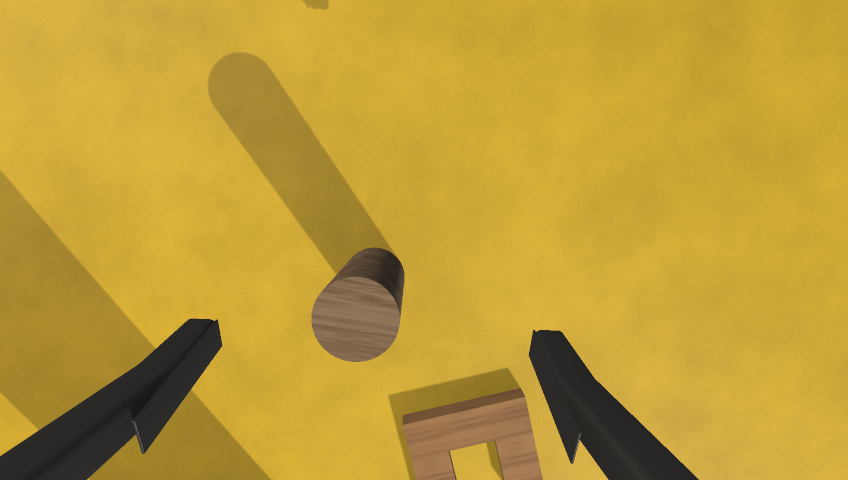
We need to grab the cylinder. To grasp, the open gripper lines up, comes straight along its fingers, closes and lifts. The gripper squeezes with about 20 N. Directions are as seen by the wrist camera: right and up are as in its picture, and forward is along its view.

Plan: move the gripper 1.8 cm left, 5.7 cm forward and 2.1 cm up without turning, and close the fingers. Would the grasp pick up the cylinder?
Yes

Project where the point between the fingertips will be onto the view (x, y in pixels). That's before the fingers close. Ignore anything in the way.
(352, 262)

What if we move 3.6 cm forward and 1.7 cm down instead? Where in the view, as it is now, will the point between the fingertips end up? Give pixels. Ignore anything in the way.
(387, 357)
